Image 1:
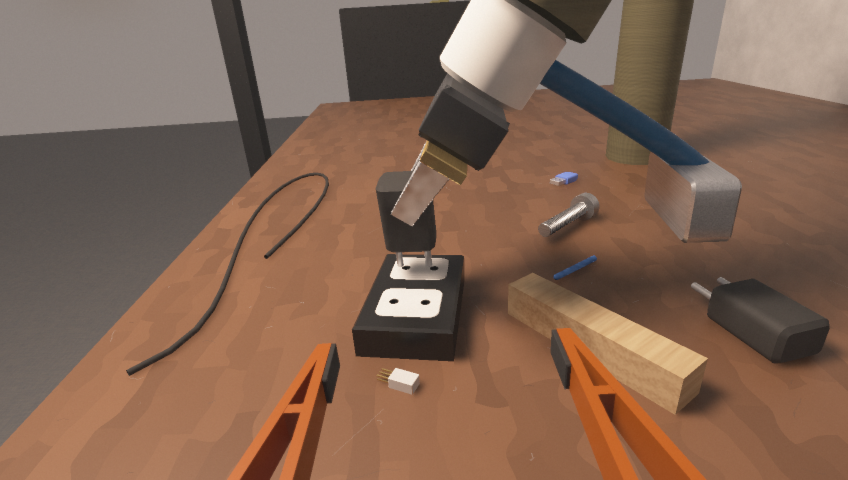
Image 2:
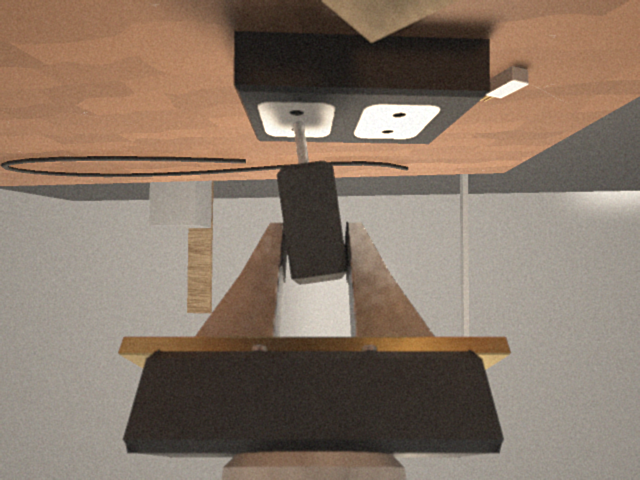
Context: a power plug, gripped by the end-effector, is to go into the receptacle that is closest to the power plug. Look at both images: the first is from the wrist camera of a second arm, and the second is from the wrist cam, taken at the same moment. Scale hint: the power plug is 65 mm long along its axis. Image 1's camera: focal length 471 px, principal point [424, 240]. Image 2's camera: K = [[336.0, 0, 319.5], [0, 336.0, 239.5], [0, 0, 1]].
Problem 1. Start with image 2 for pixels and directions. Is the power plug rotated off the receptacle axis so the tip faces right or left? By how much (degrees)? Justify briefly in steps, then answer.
Tip at [299, 130]
50 mm back along its center line: [315, 245]
If it were straight, that would be at [298, 246]
The difference has a component of 16.8 px right
At about 2.32 px/mm, that's 16.8 / 2.32 = 7.2 mm
Its rear end leans asin(7.2 / 50) = 8° that way, so its tip points left
So: left, 8°

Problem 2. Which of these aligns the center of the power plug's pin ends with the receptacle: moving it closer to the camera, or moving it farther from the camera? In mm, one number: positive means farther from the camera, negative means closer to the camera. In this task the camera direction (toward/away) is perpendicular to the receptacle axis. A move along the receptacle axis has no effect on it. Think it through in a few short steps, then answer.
Image 2: tip at [299, 130], receptacle at [297, 122]
Image 1: tip at [414, 265], receptacle at [420, 267]
Let g be the gap along the axis, d the offset away from image 2's camera, and s the offset to the right in image 2
s ≈ 1.0 mm
In image 2 it looks 3.5 mm out along the axis: 0.93 g + 0.36 d = 3.5
In image 1 it looks -3.4 mm across the axis (right is positive): -0.98 d - 0.21 s = -3.4
Solving: g = 2.5 mm, d = 3.3 mm
So: -3.3

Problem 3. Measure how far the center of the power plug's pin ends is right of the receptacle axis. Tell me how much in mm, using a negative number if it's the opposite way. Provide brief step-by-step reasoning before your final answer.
Tip at [299, 130], receptacle at [297, 122]
Gap along the axis ≈ 2.5 mm
Pushed straight in, it lands at [299, 124]
Its miss has a component of 2.4 px right
Scale that way ≈ 2.34 px/mm
Offset = 2.4 / 2.34 = 1.0 mm
So: 1.0

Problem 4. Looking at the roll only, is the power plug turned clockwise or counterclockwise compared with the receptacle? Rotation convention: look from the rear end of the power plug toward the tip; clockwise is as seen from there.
counterclockwise

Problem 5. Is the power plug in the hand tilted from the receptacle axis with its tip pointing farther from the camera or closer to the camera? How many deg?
closer, 1°

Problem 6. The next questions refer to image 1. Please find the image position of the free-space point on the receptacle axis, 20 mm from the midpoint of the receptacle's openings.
[418, 241]

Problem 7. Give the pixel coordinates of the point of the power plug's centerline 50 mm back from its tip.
[405, 199]

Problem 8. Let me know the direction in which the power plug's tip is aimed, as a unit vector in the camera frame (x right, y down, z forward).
[0.10, 0.83, 0.55]

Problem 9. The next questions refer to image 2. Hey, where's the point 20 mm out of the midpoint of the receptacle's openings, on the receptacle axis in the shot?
[296, 169]

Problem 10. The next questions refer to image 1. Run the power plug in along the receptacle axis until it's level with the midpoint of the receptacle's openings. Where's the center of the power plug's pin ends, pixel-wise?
[415, 268]
